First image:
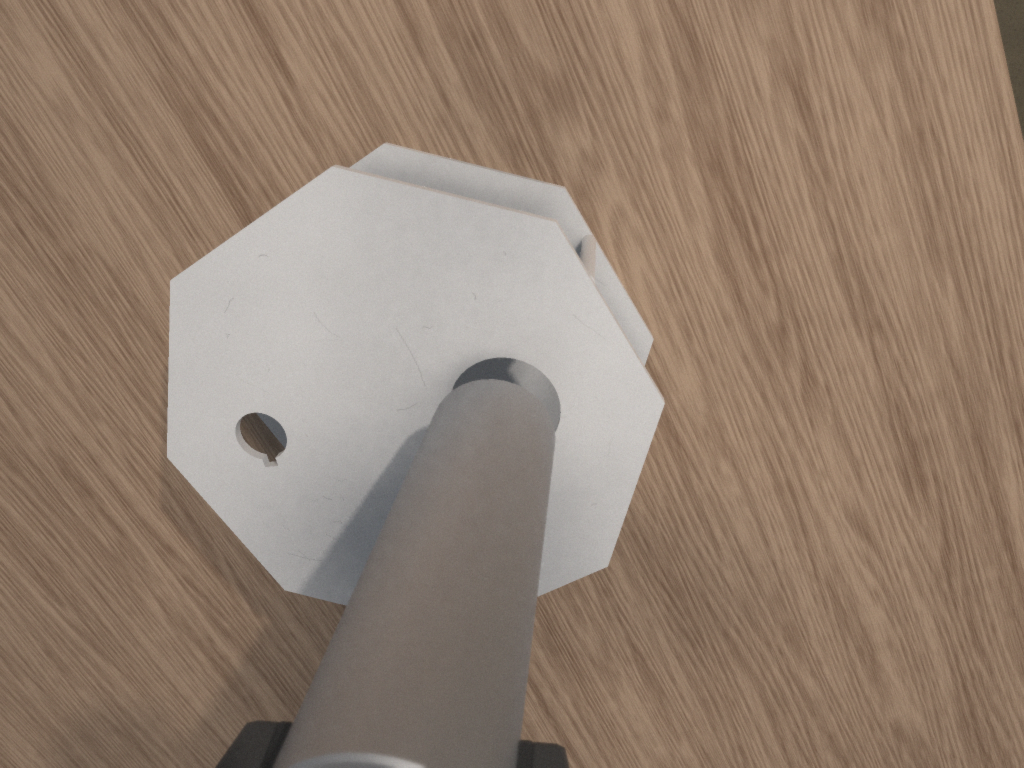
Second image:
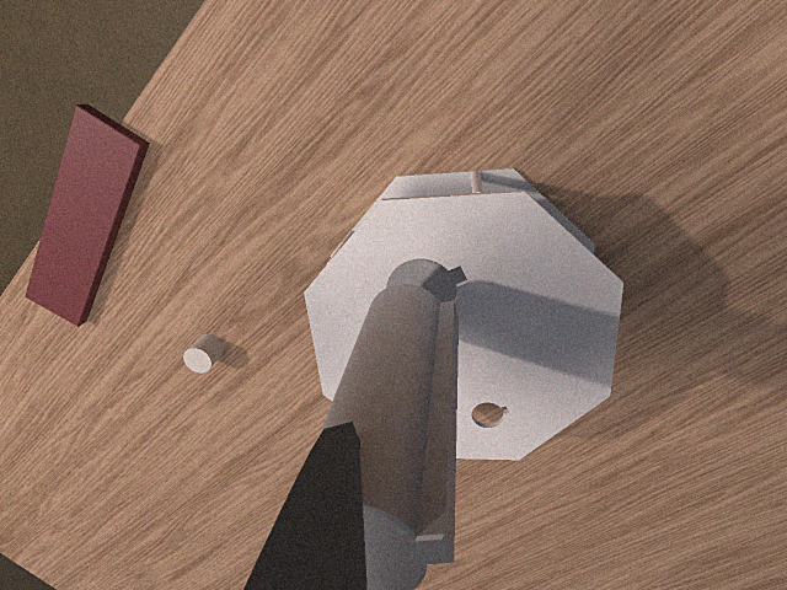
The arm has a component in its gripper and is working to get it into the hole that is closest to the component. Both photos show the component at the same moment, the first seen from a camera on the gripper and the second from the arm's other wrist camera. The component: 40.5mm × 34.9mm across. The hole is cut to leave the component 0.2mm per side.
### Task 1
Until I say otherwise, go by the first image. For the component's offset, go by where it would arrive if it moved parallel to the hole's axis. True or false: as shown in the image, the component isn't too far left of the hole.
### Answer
False

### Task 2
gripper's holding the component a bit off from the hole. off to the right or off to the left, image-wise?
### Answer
to the left

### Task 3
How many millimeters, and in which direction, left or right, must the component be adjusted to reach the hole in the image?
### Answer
1.2 mm, right

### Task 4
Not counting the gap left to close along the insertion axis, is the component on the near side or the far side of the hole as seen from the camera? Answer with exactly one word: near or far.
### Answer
near

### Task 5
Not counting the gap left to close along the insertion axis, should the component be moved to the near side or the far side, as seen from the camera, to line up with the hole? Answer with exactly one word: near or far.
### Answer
far

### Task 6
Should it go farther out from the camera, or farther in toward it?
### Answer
Farther out from the camera, 4.7 mm.

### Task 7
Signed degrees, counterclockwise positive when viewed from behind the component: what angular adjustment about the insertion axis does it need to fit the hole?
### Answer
+12

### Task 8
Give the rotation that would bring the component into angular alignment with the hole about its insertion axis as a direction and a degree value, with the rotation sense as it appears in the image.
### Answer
anticlockwise 12 deg

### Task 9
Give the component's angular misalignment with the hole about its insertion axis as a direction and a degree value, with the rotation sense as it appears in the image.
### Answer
clockwise 12 deg
